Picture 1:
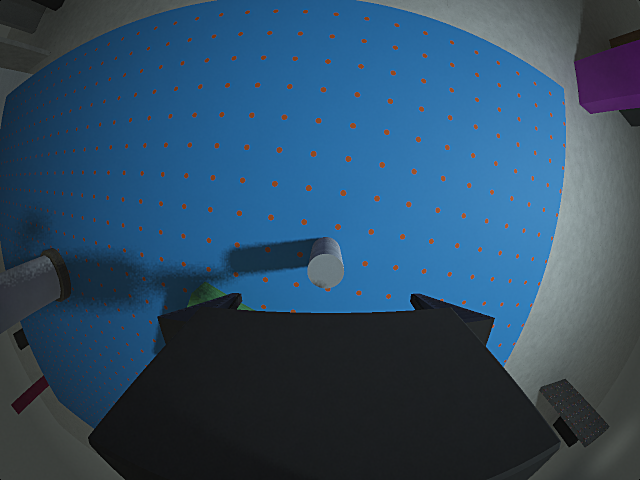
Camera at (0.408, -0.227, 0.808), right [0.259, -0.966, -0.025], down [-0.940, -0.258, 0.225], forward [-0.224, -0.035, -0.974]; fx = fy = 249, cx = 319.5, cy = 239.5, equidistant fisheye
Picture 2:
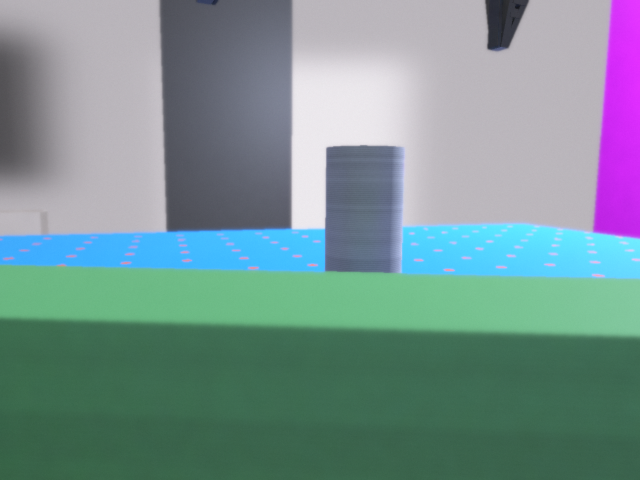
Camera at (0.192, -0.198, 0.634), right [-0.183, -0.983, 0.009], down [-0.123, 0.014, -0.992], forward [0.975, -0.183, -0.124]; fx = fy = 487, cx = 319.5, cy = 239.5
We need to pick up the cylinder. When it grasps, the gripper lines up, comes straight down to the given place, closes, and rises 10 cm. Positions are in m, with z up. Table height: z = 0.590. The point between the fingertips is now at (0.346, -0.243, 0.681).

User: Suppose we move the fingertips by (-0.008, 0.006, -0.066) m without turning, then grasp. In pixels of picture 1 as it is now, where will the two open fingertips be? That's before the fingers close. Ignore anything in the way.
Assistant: (258, 269) and (376, 270)

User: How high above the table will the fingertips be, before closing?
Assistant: 0.025 m

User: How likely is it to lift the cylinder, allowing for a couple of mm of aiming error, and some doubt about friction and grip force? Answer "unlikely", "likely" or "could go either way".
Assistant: could go either way

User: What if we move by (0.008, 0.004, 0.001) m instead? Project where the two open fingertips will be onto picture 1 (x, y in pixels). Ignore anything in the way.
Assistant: (237, 283) and (410, 284)

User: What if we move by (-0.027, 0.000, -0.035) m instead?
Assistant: (251, 306) and (382, 308)

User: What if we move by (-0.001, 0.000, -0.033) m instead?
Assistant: (256, 278) and (395, 278)
